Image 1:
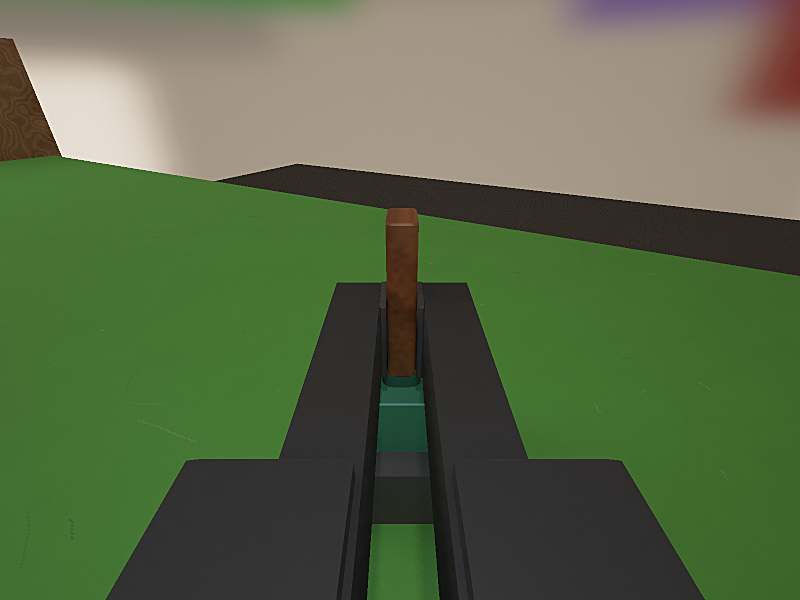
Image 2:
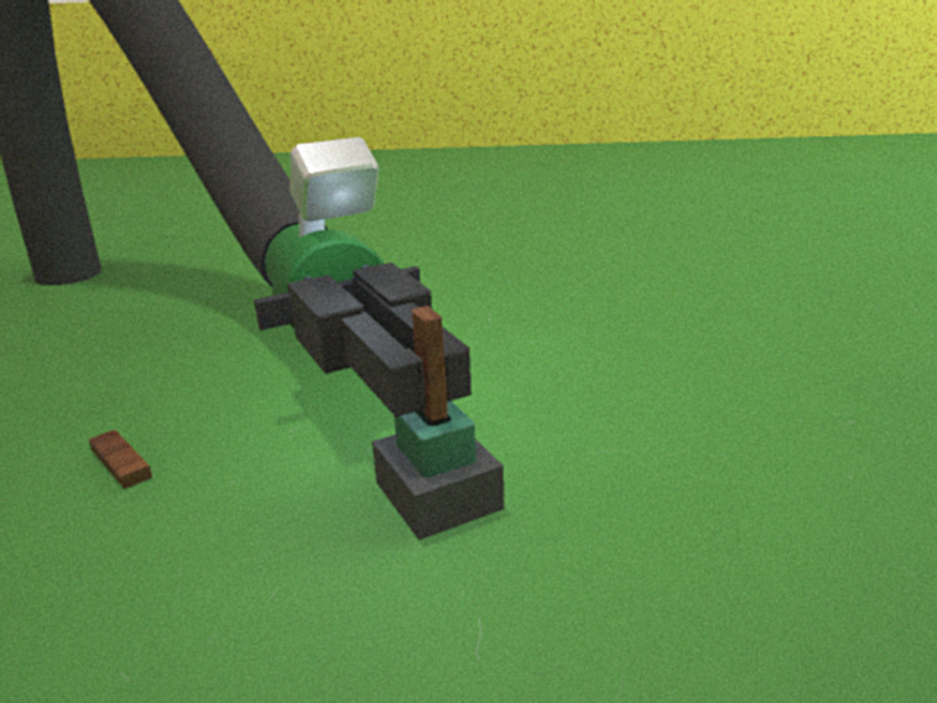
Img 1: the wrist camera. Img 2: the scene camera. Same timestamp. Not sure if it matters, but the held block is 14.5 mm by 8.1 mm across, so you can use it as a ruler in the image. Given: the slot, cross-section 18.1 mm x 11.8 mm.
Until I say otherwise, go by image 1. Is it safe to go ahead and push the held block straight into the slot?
Yes. It's lined up and straight, so push it straight in.
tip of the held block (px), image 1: [401, 362]
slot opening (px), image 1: [401, 367]
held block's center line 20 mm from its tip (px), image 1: [401, 307]
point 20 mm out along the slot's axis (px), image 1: [401, 313]
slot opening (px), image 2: [433, 415]
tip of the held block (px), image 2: [433, 412]
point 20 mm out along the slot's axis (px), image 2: [430, 374]
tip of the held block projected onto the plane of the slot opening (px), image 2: [433, 415]
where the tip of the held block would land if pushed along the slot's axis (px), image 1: [401, 366]
